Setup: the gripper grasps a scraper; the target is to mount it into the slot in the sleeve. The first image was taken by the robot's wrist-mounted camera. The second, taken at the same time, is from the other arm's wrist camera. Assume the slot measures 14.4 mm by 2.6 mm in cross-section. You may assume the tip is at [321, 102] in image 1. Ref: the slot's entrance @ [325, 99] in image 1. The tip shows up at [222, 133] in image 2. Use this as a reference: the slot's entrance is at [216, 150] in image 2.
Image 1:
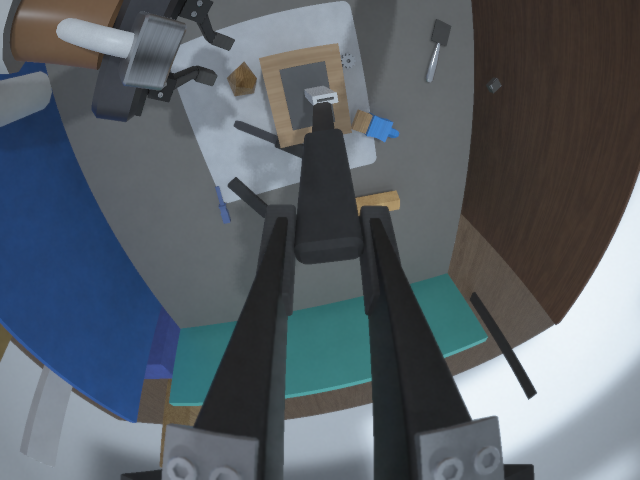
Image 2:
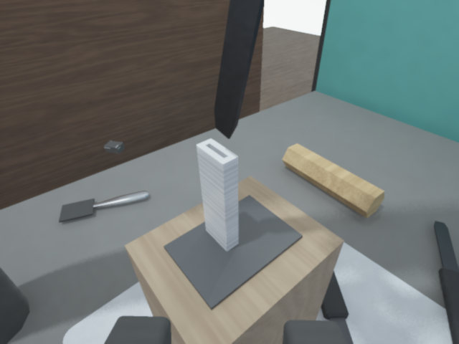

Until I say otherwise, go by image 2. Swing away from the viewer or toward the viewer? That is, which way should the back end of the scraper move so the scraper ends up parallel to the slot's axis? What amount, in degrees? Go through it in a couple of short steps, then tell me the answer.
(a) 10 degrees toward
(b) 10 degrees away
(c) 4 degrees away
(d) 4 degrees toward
If it were straight, the scraper would be seen about 60° from end-on
It's seen about 56° from end-on
Its back end leans 60 - 56 = 4° toward the viewer, so its tip points away from the viewer
So: c
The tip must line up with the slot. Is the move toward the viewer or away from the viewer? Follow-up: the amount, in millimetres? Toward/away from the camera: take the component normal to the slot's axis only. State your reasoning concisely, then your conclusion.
Image 2: tip at [222, 133], slot at [216, 150]
Image 1: tip at [321, 102], slot at [325, 99]
Let g be the gap along the axis, d the offset away from image 2's camera, and s the offset to the right in image 2
s ≈ 3.1 mm
In image 2 it looks 7.2 mm out along the axis: 0.84 g + 0.55 d - 0.01 s = 7.2
In image 1 it looks -0.5 mm out along the axis: 0.23 g + 0.95 d + 0.2 s = -0.5
Solving: g = 11.1 mm, d = -3.9 mm
So: away, 3.9 mm
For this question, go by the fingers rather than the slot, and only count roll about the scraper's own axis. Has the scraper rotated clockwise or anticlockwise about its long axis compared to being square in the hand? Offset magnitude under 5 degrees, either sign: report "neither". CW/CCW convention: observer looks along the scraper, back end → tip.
anticlockwise
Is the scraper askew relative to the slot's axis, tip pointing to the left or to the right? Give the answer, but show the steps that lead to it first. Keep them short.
Tip at [222, 133]
30 mm back along its center line: [235, 64]
If it were straight, that would be at [219, 60]
The difference has a component of 15.3 px to the right
At about 2.78 px/mm, that's 15.3 / 2.78 = 5.5 mm
Its back end leans asin(5.5 / 30) = 11° that way, so its tip points to the left
So: left
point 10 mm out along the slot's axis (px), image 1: [327, 101]
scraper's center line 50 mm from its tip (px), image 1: [323, 124]
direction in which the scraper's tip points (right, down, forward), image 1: [0.00, -0.68, 0.73]
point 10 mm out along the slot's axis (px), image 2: [215, 131]
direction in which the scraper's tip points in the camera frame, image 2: [-0.16, 0.74, 0.66]
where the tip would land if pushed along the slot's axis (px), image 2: [223, 154]
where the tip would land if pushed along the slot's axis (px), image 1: [319, 100]
